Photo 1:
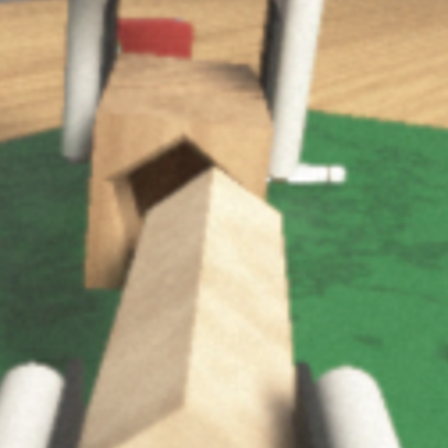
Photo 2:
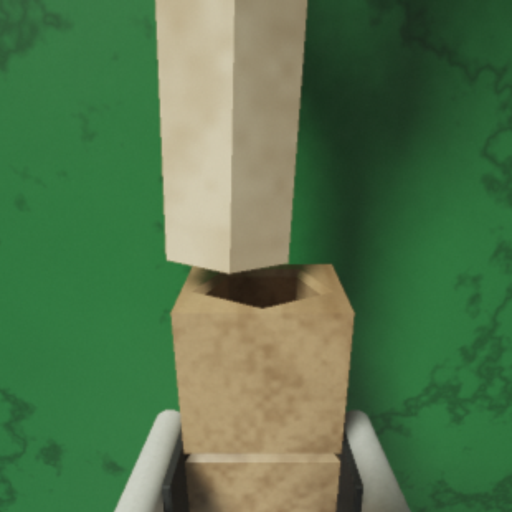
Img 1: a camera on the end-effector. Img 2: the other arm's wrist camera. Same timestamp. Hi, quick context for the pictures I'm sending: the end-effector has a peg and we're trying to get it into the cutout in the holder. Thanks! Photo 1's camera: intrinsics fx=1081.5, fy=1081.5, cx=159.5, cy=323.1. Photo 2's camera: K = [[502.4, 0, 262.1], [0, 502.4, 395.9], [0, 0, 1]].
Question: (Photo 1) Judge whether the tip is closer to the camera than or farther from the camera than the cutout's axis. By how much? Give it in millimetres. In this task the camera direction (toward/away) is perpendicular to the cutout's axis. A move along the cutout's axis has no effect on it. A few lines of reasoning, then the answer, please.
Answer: Photo 1: tip at [213, 233], cutout at [176, 210]
Photo 2: tip at [227, 256], cutout at [262, 285]
Let g be the gap along the axis, d the offset away from photo 1's camera, and s the offset to the right in photo 1
s ≈ 5.2 mm
In photo 1 it looks 2.9 mm out along the axis: 0.29 g + 0.96 d - 0.06 s = 2.9
In photo 2 it looks 4.3 mm out along the axis: 0.96 g + 0.29 d - 0.03 s = 4.3
Solving: g = 4.0 mm, d = 2.1 mm
So: farther, 2.1 mm

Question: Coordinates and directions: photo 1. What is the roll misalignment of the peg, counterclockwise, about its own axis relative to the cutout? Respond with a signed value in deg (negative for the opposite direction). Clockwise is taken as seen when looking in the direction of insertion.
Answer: 5

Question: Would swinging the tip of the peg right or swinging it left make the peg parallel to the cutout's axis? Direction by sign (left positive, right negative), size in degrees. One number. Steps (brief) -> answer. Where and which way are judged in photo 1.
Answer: Tip at [213, 233]
50 mm back along its center line: [196, 395]
If it were straight, that would be at [222, 395]
The difference has a component of 26.2 px left
At about 10.52 px/mm, that's 26.2 / 10.52 = 2.5 mm
Its tail end leans asin(2.5 / 50) = 3° that way, so its tip points right
So: 3

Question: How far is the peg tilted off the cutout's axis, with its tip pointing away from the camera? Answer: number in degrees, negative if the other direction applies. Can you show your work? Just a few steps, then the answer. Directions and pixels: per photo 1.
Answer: If it were straight, the peg would be seen about 18° from end-on
It's seen about 18° from end-on
Its tail end leans 18 - 18 = 0°
So: 0
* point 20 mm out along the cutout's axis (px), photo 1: [173, 257]
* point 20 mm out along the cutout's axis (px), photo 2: [262, 139]
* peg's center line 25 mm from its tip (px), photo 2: [230, 61]
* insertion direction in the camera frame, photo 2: [0.00, 0.87, 0.49]
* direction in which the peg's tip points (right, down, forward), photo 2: [-0.05, 0.87, 0.48]
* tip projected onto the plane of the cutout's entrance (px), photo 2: [228, 282]
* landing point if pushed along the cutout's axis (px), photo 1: [213, 225]

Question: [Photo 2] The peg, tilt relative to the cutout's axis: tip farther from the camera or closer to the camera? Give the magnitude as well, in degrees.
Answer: 0 deg

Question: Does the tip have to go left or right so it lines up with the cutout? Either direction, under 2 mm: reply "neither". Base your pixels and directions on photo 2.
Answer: right

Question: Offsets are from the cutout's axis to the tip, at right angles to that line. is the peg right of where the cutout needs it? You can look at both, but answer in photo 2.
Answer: no
